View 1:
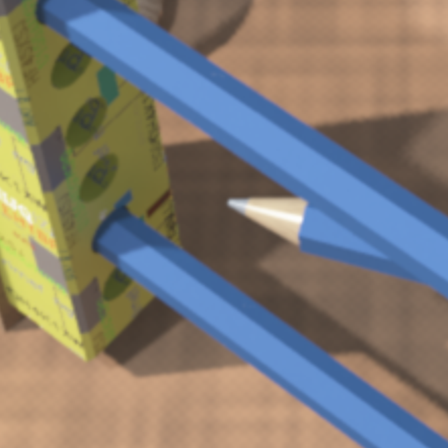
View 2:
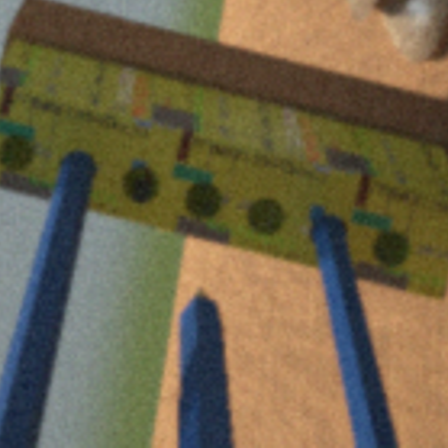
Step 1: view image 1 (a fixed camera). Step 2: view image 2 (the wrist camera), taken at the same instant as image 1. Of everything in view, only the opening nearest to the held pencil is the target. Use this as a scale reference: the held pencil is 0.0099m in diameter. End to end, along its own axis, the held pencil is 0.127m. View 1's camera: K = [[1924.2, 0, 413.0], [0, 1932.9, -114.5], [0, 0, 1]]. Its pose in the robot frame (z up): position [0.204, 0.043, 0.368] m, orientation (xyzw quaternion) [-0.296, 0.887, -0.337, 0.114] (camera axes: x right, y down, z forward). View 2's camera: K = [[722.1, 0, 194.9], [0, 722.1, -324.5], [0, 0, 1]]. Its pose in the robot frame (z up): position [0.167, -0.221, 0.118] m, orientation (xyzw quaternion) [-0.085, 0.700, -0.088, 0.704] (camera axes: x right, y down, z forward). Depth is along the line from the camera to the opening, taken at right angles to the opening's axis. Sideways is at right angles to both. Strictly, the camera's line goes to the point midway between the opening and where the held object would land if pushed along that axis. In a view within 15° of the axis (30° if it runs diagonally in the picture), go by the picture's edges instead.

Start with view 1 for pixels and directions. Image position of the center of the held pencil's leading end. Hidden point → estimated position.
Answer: (229, 202)
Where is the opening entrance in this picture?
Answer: (86, 122)
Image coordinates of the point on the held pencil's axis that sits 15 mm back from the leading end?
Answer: (310, 223)
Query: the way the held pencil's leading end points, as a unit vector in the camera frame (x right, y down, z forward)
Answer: [-0.95, -0.20, 0.26]
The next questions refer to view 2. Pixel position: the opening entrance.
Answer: (203, 200)
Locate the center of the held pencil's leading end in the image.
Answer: (200, 289)
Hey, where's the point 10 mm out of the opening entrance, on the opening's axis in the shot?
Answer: (203, 228)
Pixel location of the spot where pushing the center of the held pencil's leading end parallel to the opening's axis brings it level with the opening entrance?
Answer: (200, 191)
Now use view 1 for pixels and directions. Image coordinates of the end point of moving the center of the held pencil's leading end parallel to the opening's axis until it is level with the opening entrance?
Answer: (94, 108)
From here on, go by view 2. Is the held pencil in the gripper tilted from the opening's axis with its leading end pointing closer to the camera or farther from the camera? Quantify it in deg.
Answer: 19° farther
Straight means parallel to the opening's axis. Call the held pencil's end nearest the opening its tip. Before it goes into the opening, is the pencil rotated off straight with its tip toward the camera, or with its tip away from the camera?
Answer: It's rotated with its tip away from the camera.
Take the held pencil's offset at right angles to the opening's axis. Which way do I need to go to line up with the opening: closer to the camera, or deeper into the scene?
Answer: Deeper into the scene.
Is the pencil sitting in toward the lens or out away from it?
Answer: in
